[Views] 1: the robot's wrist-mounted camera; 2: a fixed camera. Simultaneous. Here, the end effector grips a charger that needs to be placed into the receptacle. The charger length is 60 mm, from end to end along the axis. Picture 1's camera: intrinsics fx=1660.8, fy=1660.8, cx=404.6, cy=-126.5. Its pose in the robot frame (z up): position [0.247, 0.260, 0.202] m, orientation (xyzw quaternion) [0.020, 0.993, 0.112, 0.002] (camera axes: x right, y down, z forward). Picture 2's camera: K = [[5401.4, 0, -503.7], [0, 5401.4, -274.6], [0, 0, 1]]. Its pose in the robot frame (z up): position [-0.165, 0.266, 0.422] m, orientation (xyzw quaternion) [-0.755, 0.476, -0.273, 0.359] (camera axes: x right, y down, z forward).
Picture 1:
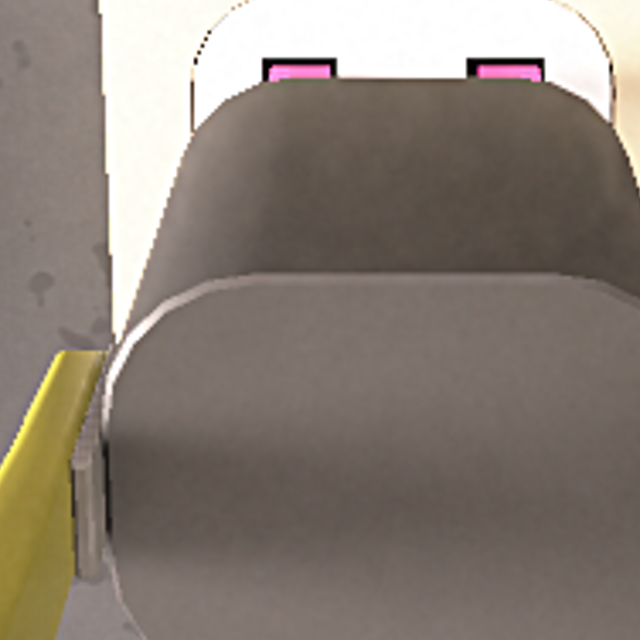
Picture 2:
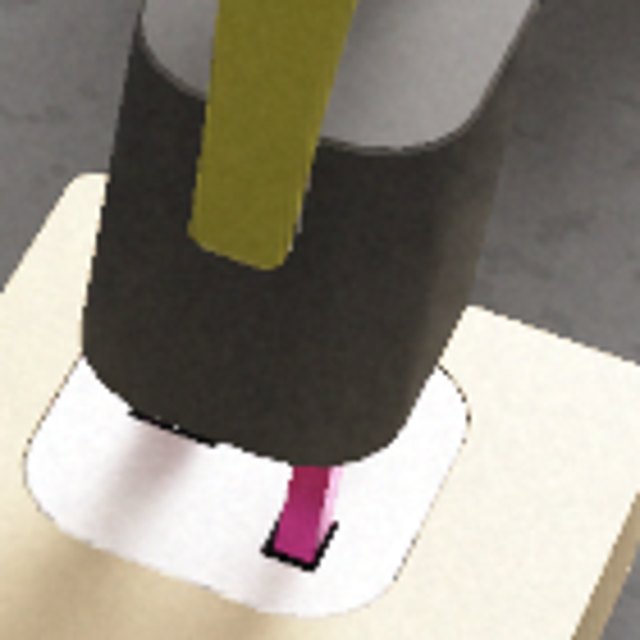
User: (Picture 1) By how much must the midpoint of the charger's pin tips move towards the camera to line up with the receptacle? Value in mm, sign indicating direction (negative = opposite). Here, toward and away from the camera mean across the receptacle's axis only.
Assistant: 0
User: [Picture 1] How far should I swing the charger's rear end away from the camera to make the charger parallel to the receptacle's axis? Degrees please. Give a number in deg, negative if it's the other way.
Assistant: 0
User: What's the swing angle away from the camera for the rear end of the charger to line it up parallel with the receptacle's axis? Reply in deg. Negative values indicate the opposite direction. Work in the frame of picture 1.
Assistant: 0
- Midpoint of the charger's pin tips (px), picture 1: x=405, y=166
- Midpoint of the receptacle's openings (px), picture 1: x=402, y=168
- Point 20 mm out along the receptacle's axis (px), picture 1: x=402, y=250
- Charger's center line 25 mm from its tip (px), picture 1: x=405, y=271
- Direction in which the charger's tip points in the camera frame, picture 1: [0.00, -0.22, 0.97]
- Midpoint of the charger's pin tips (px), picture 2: x=249, y=441
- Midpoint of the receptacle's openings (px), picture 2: x=247, y=440
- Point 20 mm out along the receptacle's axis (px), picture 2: x=277, y=297
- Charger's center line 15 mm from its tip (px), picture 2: x=272, y=335
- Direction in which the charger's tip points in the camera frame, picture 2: [-0.07, 0.80, 0.59]
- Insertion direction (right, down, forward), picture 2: [-0.07, 0.80, 0.59]
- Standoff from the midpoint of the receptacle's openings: 0 mm
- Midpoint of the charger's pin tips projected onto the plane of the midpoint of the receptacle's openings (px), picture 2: x=249, y=442
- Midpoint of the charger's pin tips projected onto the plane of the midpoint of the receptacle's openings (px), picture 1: x=405, y=165
